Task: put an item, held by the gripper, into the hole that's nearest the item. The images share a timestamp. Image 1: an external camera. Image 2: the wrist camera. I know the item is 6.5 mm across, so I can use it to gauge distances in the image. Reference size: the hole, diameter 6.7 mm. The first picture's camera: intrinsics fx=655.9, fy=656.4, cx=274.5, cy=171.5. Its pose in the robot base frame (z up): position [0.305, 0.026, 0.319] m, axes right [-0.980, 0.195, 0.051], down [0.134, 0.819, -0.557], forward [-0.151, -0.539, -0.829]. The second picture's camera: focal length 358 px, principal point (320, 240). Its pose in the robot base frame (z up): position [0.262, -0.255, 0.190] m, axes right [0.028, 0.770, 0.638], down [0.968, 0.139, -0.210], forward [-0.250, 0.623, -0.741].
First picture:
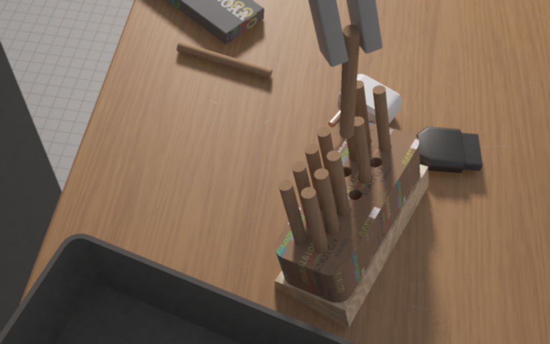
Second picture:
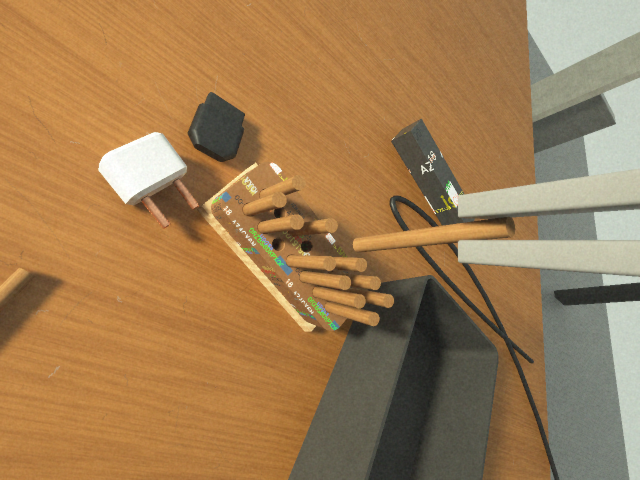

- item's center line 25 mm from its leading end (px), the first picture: (348, 98)
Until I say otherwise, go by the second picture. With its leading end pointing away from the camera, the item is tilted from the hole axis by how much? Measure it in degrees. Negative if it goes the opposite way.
-11
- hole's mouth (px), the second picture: (306, 246)
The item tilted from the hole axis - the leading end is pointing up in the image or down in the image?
down
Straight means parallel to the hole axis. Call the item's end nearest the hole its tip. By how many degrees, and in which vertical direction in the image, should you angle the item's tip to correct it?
4° up
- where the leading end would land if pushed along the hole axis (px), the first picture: (357, 197)
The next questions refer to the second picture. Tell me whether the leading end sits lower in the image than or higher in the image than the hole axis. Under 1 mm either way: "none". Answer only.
none
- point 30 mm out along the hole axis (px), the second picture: (334, 245)
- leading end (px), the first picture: (346, 133)
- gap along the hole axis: 46.5 mm
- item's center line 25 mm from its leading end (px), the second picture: (404, 239)
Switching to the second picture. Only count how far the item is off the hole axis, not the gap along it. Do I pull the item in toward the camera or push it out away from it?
Pull it in toward the camera, 2.4 mm.
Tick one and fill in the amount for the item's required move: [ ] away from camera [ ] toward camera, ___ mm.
Toward camera, 2.4 mm
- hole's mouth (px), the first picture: (355, 194)
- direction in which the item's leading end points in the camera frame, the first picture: [0.06, 0.54, 0.84]
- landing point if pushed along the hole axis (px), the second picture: (310, 246)
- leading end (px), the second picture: (357, 245)
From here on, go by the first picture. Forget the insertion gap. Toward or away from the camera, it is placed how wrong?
Too much toward the camera
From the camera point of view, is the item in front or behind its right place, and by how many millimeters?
In front, 2.3 mm
